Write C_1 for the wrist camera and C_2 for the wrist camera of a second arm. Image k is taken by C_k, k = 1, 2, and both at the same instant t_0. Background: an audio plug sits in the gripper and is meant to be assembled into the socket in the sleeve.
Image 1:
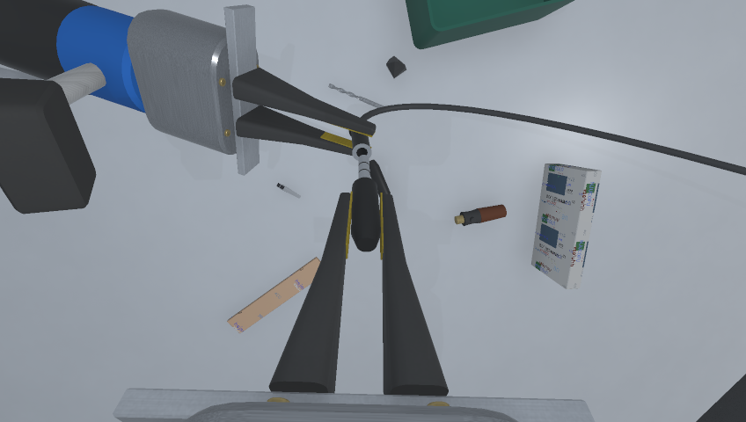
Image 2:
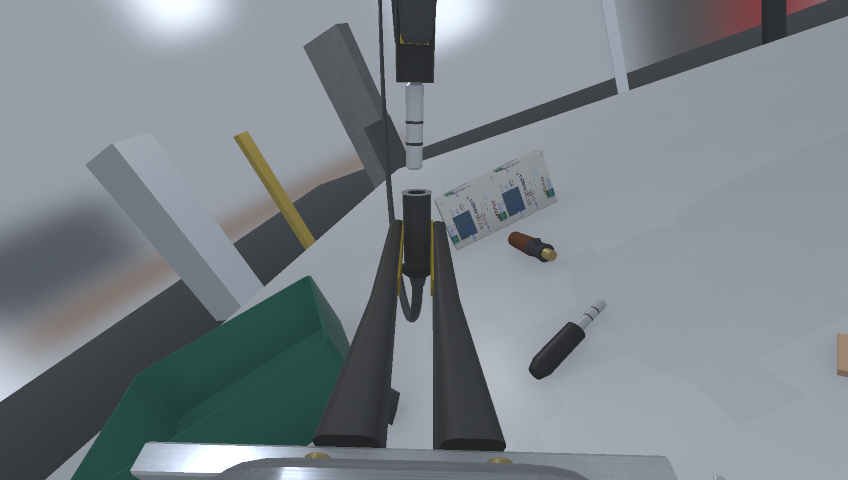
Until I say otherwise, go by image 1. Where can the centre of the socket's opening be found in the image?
[362, 152]

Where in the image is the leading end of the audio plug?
[363, 158]

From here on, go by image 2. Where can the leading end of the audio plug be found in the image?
[414, 168]

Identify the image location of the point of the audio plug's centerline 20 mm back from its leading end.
[414, 113]

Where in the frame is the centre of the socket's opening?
[416, 192]

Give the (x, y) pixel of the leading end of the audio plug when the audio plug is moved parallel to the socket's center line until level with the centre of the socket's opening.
[414, 192]

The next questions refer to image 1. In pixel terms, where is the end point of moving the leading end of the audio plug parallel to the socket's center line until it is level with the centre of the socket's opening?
[362, 151]

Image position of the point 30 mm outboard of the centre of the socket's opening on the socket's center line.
[365, 178]

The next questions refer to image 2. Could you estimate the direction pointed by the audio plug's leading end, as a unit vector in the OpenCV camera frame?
[-0.02, 0.92, 0.40]

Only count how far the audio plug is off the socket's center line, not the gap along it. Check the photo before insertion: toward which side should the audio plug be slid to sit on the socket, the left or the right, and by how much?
The right, 0.9 mm

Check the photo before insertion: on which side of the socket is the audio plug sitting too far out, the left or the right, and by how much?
The left, 0.9 mm

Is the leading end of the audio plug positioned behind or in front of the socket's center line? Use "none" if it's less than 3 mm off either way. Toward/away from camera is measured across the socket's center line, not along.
none

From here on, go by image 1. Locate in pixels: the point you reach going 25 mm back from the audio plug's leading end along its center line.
[364, 182]
